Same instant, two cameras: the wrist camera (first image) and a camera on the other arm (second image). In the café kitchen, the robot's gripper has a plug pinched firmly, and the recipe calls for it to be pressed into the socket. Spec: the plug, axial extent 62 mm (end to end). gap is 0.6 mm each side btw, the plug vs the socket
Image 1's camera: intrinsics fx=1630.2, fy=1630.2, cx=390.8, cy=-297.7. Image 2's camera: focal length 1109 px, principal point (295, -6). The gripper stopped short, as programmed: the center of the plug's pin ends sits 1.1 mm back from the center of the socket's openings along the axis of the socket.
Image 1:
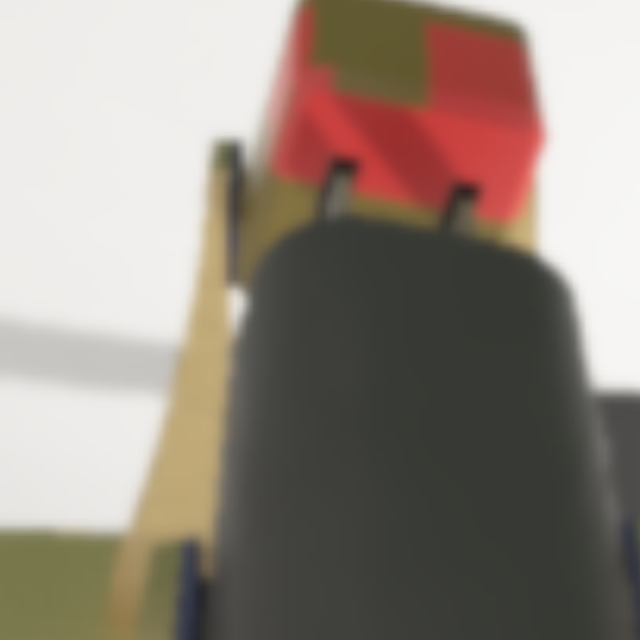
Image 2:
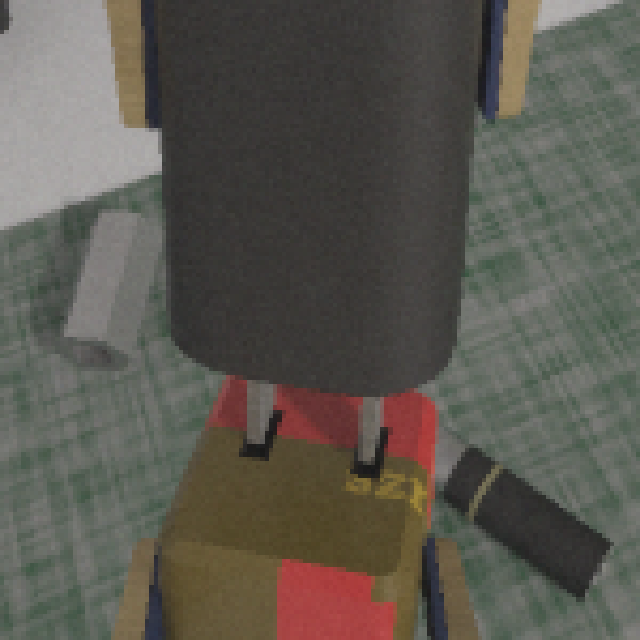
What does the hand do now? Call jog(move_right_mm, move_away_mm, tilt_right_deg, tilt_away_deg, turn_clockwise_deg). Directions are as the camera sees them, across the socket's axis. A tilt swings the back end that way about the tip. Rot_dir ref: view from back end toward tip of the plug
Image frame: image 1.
jog(0.0, -0.1, 0, 0, 0)

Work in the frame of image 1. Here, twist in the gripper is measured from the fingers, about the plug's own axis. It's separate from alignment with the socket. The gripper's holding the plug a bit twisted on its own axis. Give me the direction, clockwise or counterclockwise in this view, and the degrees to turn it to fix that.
Counterclockwise, 17°

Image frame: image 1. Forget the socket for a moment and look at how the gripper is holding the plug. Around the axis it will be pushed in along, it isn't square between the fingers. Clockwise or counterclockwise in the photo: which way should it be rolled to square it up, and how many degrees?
counterclockwise, 17 degrees
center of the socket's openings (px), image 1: (398, 201)
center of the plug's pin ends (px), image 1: (398, 209)
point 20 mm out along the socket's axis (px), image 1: (404, 348)
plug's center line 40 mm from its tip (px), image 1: (411, 551)
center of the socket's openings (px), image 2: (315, 441)
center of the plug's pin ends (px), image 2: (315, 434)
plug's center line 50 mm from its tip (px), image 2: (323, 30)
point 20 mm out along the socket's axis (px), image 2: (318, 295)
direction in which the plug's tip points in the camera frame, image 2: [-0.01, 0.93, 0.36]
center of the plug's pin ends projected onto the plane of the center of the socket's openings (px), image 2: (315, 442)
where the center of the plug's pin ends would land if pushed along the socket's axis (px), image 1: (398, 202)
